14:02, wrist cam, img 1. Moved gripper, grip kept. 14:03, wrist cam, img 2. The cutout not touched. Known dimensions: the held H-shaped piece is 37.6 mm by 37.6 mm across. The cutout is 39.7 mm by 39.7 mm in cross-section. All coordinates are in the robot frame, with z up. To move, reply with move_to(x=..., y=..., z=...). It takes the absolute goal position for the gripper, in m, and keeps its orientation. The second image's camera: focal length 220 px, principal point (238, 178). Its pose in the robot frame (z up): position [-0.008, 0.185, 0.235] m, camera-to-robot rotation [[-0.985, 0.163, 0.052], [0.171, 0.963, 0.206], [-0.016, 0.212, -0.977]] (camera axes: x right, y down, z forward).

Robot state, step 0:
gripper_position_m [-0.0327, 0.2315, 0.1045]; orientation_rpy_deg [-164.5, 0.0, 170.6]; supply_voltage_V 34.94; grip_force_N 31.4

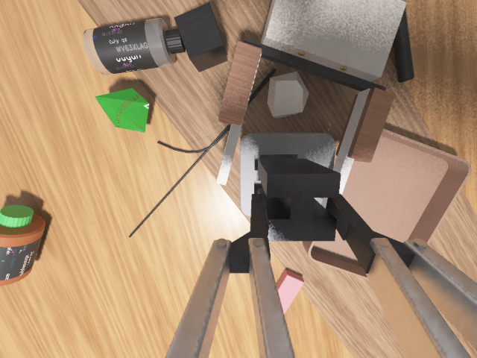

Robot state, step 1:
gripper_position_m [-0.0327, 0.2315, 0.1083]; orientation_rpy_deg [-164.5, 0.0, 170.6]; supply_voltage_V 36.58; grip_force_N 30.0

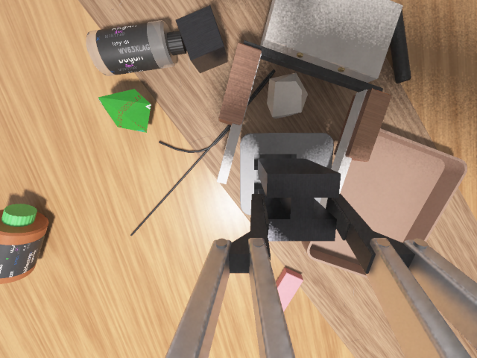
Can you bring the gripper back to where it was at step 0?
move_to(x=-0.0327, y=0.2315, z=0.1045)
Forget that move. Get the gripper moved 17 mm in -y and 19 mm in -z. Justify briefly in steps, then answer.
Now at [-0.0327, 0.2315, 0.1083]
Move by [0.0000, -0.0170, -0.0190]
x: -0.0327 + 0.0000 = -0.0327
y: 0.2315 - 0.0170 = 0.2145
z: 0.1083 - 0.0190 = 0.0893
Answer: move_to(x=-0.0327, y=0.2145, z=0.0893)
